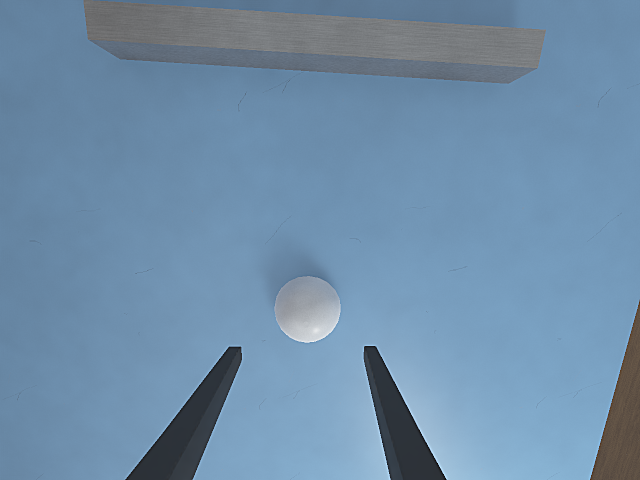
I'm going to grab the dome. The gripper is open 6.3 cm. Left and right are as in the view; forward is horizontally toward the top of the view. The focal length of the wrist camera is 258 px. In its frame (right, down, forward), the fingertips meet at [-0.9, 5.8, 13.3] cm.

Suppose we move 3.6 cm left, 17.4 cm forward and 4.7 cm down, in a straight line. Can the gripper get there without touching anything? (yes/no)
yes

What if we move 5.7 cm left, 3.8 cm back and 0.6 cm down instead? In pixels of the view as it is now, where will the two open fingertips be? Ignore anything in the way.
[150, 403] and [260, 403]
